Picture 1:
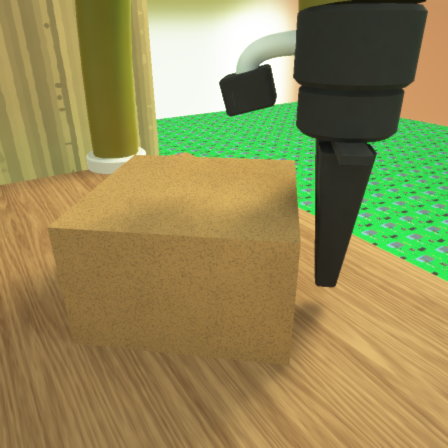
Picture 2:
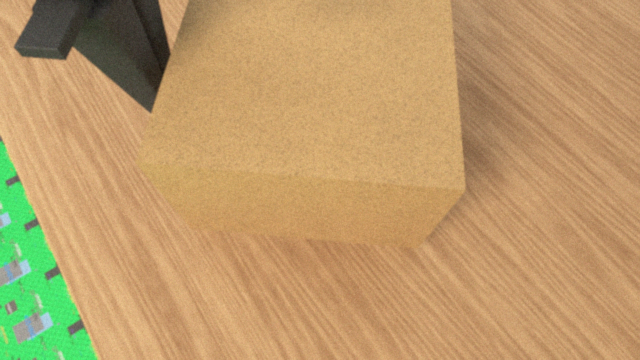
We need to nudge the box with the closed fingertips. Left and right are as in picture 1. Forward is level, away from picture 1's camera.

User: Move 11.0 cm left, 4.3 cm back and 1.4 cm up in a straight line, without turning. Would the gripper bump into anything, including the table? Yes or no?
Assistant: Yes
